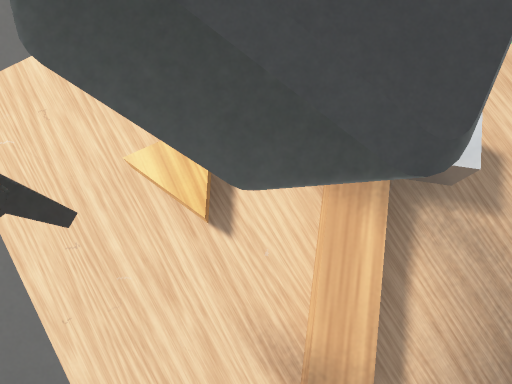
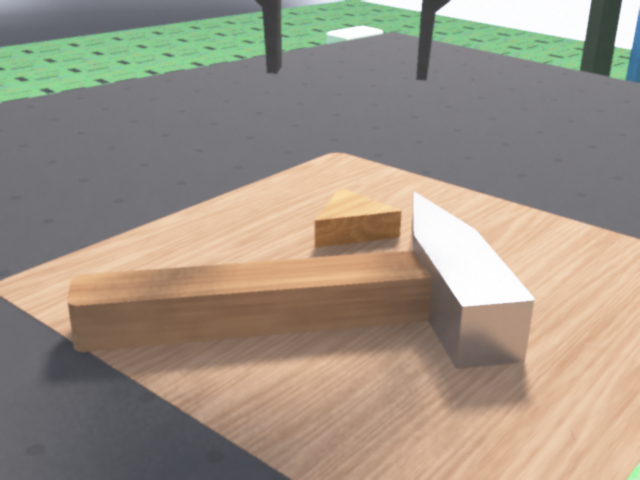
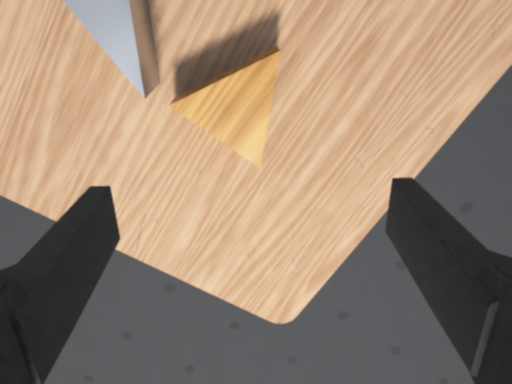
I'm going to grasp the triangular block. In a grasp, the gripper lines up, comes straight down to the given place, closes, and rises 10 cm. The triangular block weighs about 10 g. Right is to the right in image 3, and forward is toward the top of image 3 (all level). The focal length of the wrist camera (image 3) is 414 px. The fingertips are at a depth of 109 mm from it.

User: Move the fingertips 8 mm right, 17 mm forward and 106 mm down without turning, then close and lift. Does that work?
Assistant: No.
